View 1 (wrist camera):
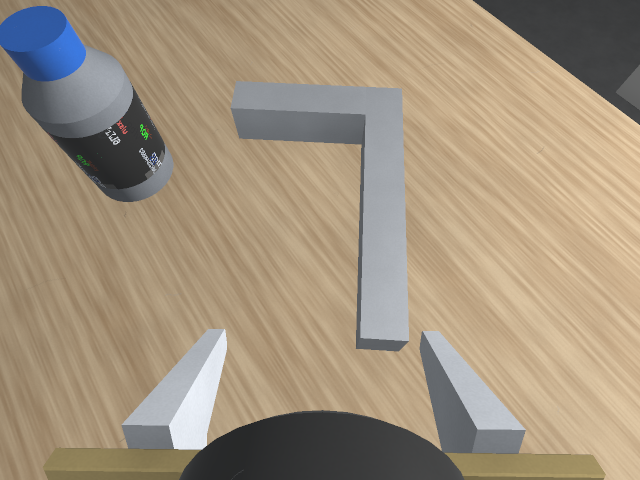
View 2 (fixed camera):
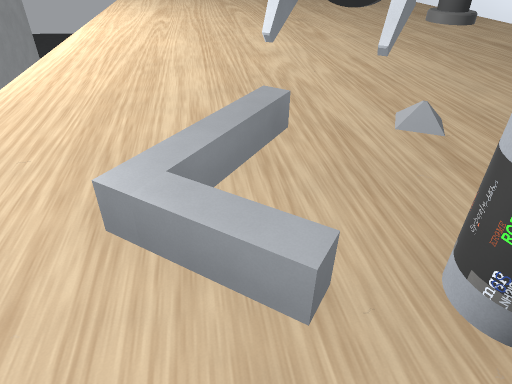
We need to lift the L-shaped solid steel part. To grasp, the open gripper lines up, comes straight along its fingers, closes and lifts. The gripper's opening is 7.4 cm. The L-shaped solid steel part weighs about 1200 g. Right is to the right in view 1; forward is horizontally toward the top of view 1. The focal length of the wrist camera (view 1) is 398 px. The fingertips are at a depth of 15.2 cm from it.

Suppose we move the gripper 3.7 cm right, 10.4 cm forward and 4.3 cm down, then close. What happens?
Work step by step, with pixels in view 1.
Open fingertips: (323, 173) and (449, 174)
Their height above the table: 1.7 cm
Way in: clear.
The fingers overlap it by 2.2 cm from their tips.
Width at the pads: 2.2 cm
Once gripped, the pads press on it head-on.
Weight: about 1200 g
Center of mass: (350, 172)
The pads can hold that.
Answer: It's held firmly, and lifts cleanly.
